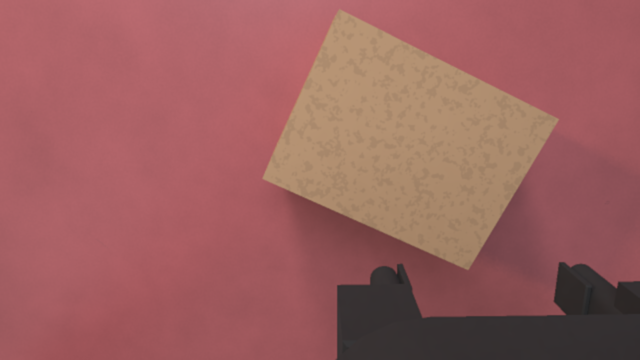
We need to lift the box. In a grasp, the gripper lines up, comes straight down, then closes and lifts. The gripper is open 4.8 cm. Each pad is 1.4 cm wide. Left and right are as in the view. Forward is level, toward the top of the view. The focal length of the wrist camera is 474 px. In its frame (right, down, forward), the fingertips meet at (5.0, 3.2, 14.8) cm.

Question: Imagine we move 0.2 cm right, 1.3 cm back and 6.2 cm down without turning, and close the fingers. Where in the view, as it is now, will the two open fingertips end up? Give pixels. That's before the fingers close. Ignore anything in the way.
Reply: (380, 242) and (488, 241)

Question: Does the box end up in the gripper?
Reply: No.
